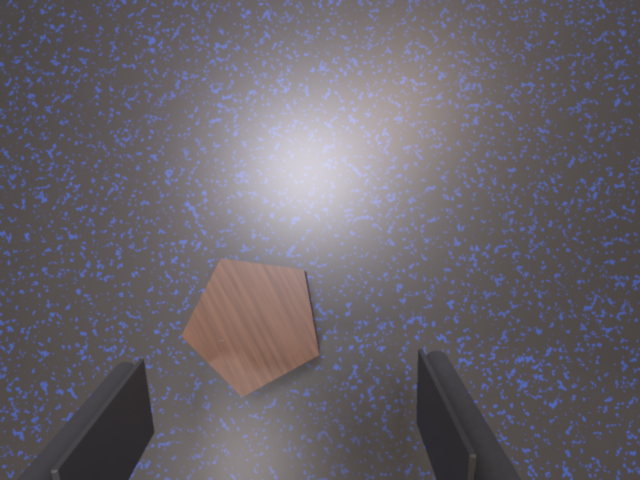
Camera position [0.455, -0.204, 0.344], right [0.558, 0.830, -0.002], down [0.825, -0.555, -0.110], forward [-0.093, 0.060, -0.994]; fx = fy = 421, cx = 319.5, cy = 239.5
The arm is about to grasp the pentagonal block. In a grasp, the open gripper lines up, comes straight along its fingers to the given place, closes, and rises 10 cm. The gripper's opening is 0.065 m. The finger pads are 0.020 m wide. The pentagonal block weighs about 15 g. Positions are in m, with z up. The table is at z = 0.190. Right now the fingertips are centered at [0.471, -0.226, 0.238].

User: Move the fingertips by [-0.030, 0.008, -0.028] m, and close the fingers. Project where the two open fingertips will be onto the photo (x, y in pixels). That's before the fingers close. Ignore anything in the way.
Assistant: [157, 277] and [362, 270]

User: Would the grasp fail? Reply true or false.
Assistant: false

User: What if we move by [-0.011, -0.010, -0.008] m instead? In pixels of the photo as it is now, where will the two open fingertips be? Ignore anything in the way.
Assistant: [108, 371] and [355, 363]

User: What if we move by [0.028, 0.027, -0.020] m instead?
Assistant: [308, 406] and [533, 398]

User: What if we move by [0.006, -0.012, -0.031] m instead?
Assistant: [167, 408] and [374, 400]

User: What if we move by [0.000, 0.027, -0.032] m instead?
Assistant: [261, 322] and [461, 315]

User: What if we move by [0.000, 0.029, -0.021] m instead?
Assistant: [263, 321] and [481, 314]

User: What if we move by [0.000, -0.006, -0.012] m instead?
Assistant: [146, 397] and [386, 388]
